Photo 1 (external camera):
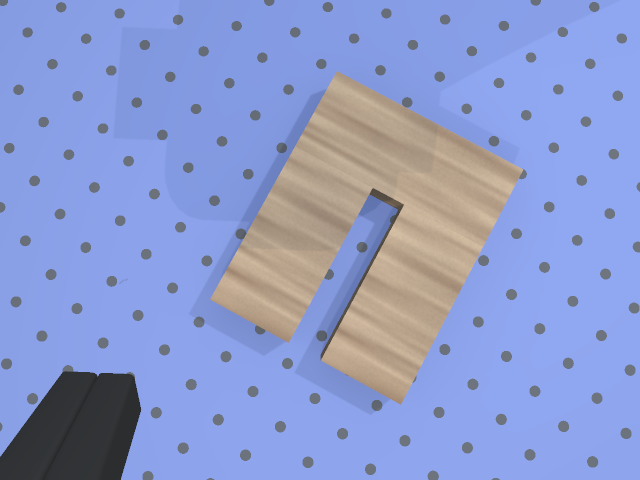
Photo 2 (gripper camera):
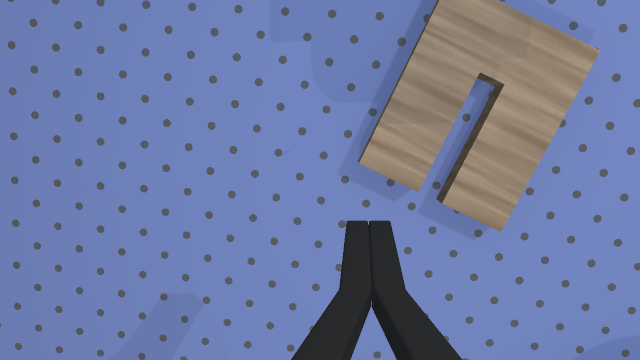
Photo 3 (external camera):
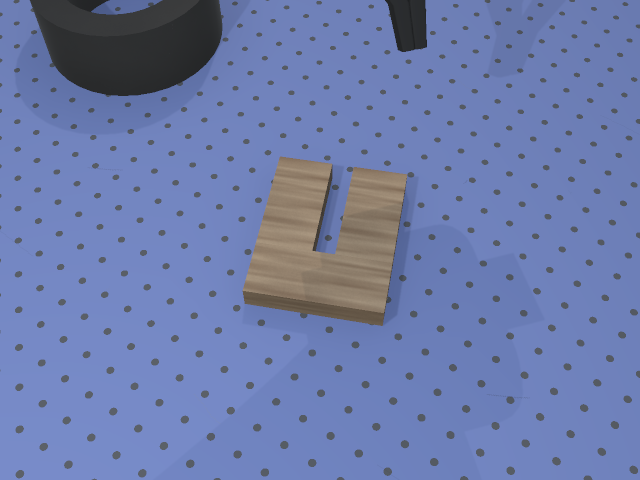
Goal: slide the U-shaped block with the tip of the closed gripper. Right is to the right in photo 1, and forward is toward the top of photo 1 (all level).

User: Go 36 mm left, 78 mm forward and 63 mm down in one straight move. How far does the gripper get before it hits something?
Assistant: All the way
